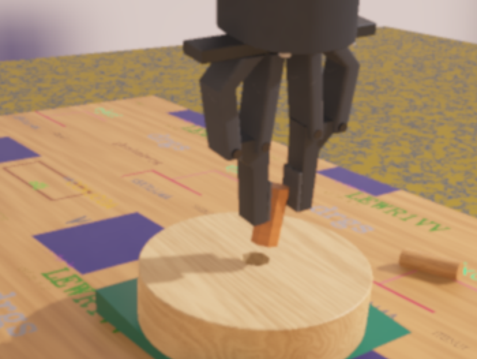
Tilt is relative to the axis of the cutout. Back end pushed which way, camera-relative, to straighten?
Toward the camera.
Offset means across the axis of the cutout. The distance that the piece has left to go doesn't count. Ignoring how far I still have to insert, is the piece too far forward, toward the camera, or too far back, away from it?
It's too far forward.
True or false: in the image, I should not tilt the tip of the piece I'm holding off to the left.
True
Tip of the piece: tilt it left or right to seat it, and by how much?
Right by 6.1°
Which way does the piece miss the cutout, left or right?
right
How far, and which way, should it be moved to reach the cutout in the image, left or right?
4 mm left
